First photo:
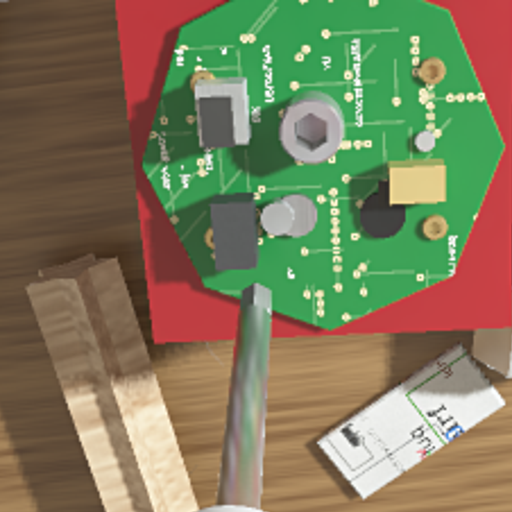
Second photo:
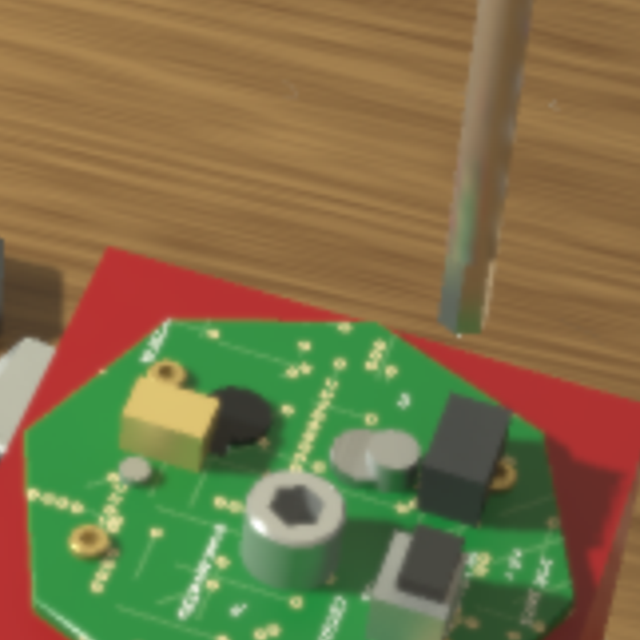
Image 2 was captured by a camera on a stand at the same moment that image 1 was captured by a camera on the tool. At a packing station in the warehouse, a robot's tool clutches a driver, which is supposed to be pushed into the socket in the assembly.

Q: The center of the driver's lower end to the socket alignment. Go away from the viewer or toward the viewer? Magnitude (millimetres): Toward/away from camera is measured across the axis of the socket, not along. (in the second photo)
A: toward, 21.6 mm

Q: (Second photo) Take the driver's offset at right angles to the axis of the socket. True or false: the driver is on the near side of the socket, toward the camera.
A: False

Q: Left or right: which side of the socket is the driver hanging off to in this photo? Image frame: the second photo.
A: right

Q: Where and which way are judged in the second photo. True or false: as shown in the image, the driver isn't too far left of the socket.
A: True

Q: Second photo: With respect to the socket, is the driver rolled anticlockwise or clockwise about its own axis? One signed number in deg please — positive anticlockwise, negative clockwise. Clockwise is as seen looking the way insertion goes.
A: -2

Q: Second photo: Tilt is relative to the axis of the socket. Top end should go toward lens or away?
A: toward

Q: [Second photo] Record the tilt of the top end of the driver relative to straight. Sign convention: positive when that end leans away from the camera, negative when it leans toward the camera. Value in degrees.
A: 4°

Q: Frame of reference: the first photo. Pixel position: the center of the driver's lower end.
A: [256, 297]

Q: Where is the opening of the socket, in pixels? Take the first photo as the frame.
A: [311, 132]

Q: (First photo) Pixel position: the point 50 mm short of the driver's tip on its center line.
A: [244, 437]

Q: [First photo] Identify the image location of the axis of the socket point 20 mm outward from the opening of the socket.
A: [305, 159]

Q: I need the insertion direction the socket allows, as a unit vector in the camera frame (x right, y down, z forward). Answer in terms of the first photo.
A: [0.04, -0.46, 0.89]

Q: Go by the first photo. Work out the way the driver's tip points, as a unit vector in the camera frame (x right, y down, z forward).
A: [0.00, -0.51, 0.86]

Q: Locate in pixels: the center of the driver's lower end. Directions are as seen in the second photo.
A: [462, 321]

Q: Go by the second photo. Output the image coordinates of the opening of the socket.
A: [296, 505]

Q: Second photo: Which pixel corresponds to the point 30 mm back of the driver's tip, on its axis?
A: [493, 94]

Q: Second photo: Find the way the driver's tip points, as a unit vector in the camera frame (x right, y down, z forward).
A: [-0.01, 0.79, 0.61]

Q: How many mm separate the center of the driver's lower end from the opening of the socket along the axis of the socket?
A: 7.7 mm

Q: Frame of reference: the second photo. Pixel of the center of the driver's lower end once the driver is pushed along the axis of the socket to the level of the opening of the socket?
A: [453, 373]

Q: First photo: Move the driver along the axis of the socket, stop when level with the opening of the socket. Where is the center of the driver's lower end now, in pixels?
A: [259, 282]
